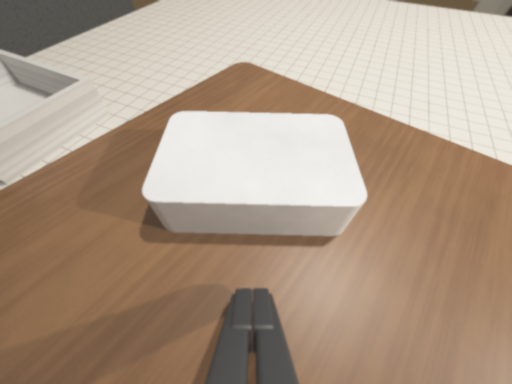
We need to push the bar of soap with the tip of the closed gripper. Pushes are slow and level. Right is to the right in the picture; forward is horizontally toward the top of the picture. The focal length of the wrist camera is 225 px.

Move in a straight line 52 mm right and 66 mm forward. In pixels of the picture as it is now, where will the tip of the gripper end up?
[345, 170]

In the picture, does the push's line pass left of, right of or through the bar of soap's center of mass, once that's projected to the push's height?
Right of it

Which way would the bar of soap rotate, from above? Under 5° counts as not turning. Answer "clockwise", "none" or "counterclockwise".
counterclockwise
